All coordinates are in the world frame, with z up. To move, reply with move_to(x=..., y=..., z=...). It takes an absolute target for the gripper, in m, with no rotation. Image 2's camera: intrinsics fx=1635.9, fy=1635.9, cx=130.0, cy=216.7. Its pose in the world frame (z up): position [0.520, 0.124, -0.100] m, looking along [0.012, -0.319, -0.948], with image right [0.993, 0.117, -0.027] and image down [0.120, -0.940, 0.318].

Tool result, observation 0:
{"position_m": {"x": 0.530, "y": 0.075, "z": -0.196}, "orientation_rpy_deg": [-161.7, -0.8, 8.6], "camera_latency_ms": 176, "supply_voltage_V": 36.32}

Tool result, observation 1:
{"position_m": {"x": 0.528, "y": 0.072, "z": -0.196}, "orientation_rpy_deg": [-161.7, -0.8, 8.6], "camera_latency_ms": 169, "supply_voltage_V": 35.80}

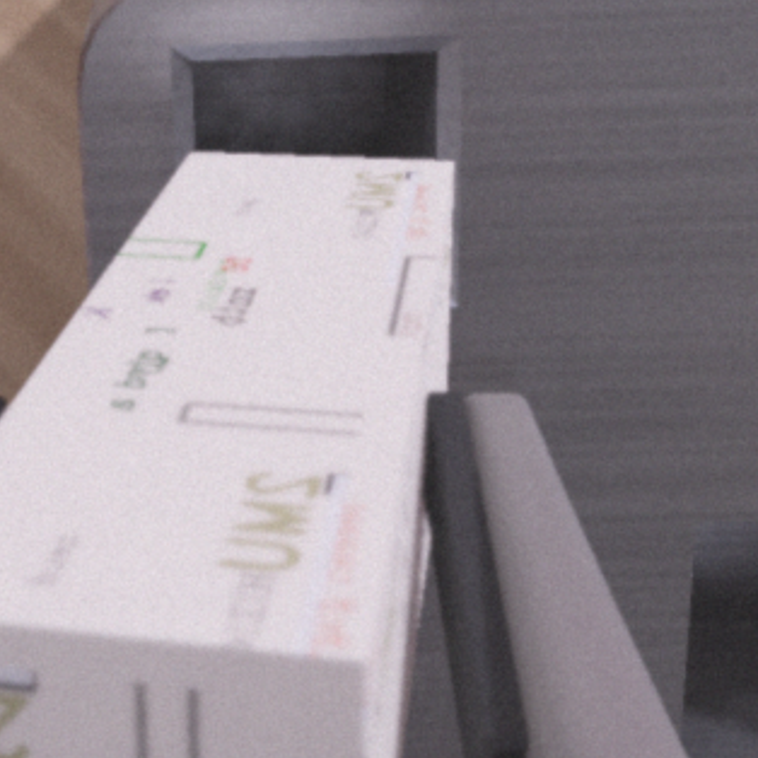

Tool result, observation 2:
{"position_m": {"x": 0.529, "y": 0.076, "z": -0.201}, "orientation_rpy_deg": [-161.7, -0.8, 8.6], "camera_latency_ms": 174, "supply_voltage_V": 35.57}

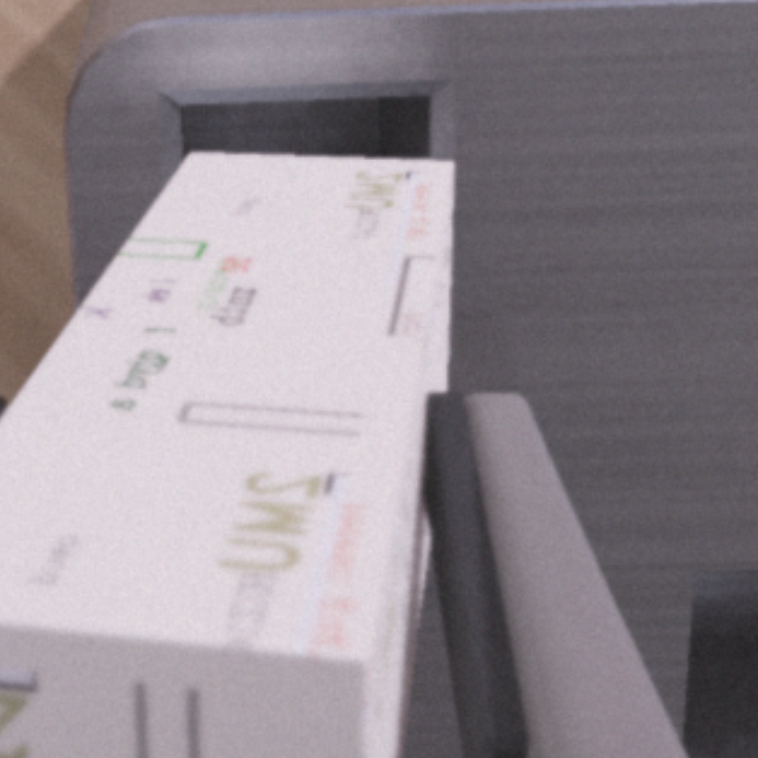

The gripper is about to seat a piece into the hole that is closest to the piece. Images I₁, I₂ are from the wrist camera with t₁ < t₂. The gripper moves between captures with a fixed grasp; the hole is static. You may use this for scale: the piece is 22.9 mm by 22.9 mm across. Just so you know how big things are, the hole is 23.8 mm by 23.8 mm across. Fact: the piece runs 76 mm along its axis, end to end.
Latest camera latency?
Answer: 174 ms
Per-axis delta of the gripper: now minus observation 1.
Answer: {"x": 0.001, "y": 0.004, "z": -0.005}
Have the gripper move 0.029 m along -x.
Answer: move_to(x=0.500, y=0.076, z=-0.201)
